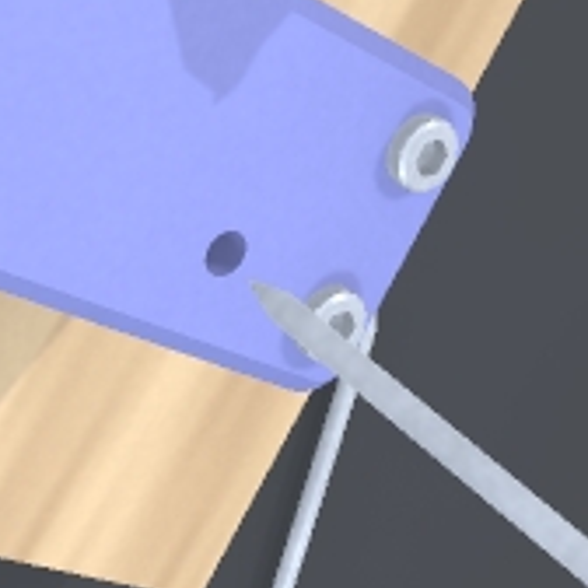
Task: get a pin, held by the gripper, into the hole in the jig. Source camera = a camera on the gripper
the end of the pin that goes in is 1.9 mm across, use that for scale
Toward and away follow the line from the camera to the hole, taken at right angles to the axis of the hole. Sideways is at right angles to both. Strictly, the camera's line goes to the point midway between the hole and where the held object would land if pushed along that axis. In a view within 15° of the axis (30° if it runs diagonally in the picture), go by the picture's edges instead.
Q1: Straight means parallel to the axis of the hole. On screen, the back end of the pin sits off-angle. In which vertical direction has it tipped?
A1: Down
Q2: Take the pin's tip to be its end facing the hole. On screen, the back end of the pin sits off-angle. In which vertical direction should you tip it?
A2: Up
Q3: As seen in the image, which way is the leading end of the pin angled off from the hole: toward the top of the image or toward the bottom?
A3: top
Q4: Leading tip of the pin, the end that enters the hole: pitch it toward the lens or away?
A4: Away
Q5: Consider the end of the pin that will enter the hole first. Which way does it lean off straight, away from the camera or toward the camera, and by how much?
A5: Toward the camera, 7°
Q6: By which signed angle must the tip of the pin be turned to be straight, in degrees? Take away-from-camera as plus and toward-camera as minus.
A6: +7°
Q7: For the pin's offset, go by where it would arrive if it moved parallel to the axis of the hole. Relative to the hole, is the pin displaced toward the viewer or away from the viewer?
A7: Toward the viewer
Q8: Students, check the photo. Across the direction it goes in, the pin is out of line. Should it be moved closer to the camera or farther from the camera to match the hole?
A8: Farther
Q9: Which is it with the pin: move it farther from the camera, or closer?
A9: Move it farther from the camera, 6.0 mm.
